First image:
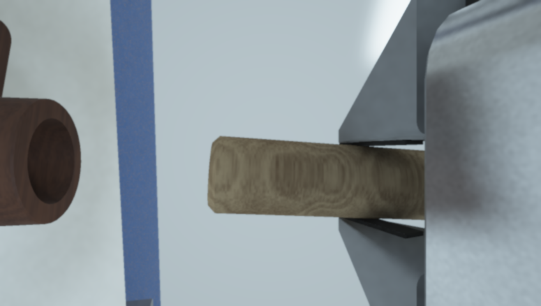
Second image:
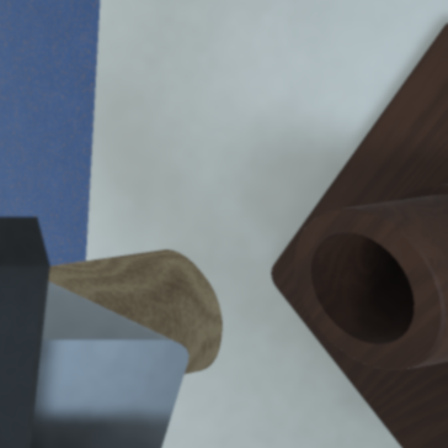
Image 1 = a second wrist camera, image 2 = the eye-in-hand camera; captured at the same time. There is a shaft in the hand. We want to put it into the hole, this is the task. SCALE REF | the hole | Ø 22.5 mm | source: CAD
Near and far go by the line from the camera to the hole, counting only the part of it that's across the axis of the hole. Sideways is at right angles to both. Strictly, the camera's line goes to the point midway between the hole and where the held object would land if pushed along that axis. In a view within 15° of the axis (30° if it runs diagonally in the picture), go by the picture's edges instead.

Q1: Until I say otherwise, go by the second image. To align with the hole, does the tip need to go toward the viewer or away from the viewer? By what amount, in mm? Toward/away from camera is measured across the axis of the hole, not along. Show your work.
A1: The second image: tip at (185, 307), hole at (357, 287)
The first image: tip at (210, 173), hole at (54, 161)
Let g be the gap along the axis, d the offset away from the second image's camera, and s the offset downward in the second image
s ≈ -1.5 mm
In the second image it looks 26.4 mm out along the axis: 0.72 g + 0.69 d + 0.01 s = 26.4
In the first image it looks 3.9 mm across the axis (down is positive): -0.77 d - 0.64 s = 3.9
Solving: g = 40.3 mm, d = -3.8 mm
=> 3.8 mm away
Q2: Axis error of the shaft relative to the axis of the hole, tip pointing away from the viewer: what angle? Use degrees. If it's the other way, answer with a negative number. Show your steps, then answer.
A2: If it were straight, the shaft would be seen about 59° from end-on
It's seen about 54° from end-on
Its rear end leans 59 - 54 = 5° toward the viewer, so its tip points away from the viewer
=> 5
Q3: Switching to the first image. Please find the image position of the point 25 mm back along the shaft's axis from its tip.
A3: (294, 178)
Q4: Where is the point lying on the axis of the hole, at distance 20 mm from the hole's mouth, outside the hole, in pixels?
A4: (135, 160)
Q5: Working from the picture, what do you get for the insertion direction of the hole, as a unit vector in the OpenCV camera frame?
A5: [-0.98, 0.00, -0.21]
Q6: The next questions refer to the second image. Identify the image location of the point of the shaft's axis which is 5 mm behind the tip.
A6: (162, 311)
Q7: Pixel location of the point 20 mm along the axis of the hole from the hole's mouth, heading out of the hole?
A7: (270, 301)
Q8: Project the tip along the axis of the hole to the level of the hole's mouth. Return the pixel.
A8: (370, 277)
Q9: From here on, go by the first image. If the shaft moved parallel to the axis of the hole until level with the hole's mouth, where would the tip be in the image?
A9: (51, 176)
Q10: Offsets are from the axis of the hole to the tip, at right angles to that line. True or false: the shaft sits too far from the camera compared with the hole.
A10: False
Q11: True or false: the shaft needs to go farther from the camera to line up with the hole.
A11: True
